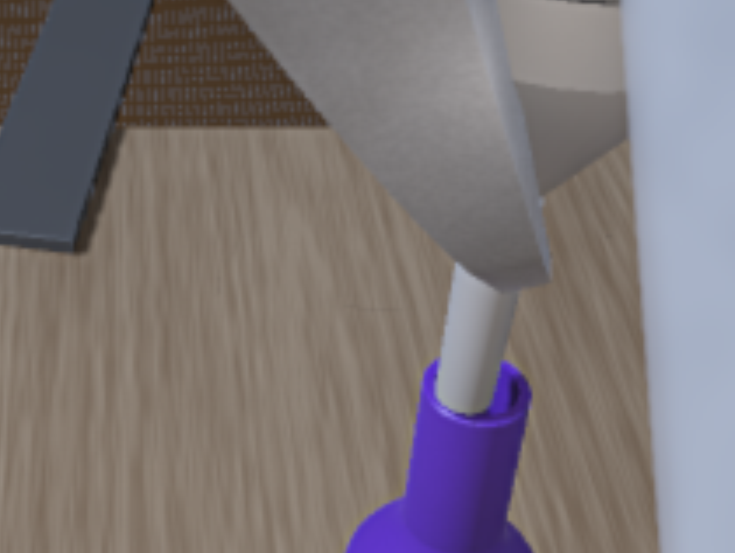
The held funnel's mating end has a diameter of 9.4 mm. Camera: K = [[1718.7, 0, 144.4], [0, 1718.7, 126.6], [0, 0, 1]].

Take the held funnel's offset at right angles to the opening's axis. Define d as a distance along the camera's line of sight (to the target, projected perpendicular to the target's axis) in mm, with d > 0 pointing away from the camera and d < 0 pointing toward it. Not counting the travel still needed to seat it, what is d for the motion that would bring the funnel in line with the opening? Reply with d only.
4.2
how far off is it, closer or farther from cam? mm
closer, 4.2 mm
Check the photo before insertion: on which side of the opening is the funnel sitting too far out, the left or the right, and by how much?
The left, 1.6 mm
